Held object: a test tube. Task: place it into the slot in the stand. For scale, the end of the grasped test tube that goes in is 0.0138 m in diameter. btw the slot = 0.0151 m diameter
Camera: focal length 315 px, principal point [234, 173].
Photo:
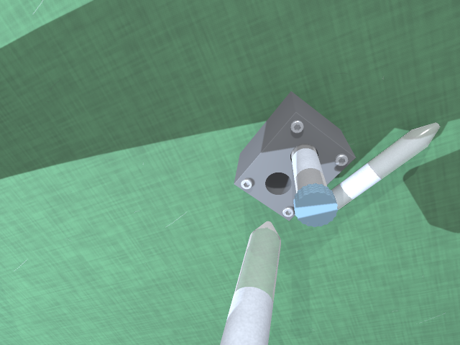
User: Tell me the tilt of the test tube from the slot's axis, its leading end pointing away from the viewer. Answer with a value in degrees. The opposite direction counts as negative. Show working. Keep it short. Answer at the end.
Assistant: If it were straight, the test tube would be seen about 38° from end-on
It's seen about 36° from end-on
Its back end leans 38 - 36 = 2° toward the viewer, so its leading end points away from the viewer
Final answer: 2
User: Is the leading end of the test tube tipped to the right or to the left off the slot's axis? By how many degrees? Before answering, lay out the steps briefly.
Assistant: Leading end at [268, 224]
50 mm back along its center line: [250, 314]
If it were straight, that would be at [267, 318]
The difference has a component of 17.2 px to the left
At about 3.06 px/mm, that's 17.2 / 3.06 = 5.6 mm
Its back end leans asin(5.6 / 50) = 6° that way, so its leading end points to the right
Final answer: Right, 6 deg
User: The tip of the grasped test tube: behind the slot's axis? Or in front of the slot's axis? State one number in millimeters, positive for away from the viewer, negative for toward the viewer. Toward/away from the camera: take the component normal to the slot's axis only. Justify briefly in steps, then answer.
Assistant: Leading end at [268, 224], slot at [278, 183]
Gap along the axis ≈ 39.8 mm
Pushed straight in, it lands at [268, 181]
Its miss has a component of 2.4 px toward the viewer
Scale that way ≈ 1.5 px/mm
Offset = 2.4 / 1.5 = 1.6 mm
Final answer: -1.6
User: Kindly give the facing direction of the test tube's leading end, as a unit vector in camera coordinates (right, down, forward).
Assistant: [0.21, -0.45, 0.87]
